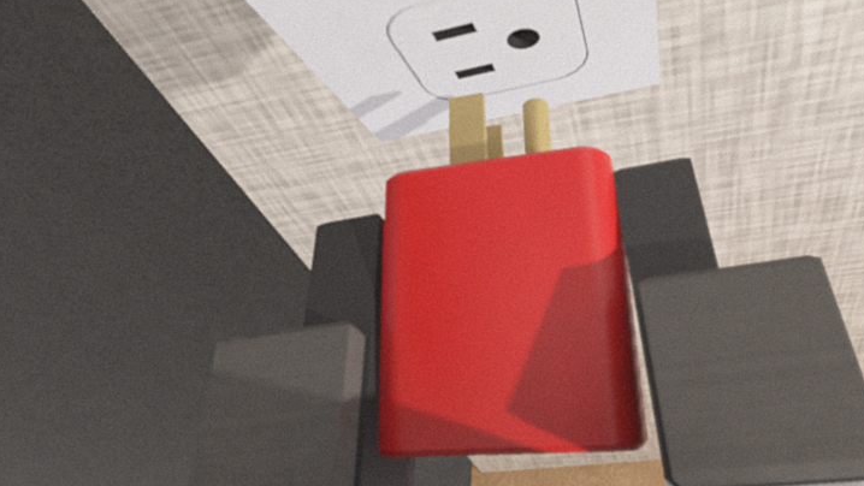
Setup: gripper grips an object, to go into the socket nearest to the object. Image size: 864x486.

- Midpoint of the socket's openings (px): (491, 46)
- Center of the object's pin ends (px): (503, 108)
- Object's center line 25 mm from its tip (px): (509, 238)
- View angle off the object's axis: 61.5°
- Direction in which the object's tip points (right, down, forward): [-0.03, -0.93, 0.36]
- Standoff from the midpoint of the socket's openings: 9.9 mm
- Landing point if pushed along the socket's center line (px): (499, 63)
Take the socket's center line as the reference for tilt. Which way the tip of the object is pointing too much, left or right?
It points too much to the right.
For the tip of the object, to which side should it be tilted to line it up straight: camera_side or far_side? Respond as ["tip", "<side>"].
["tip", "far_side"]
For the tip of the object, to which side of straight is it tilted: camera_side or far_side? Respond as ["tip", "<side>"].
["tip", "camera_side"]
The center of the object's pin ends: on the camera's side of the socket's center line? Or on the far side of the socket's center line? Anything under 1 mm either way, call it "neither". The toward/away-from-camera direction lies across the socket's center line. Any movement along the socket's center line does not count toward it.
Far side
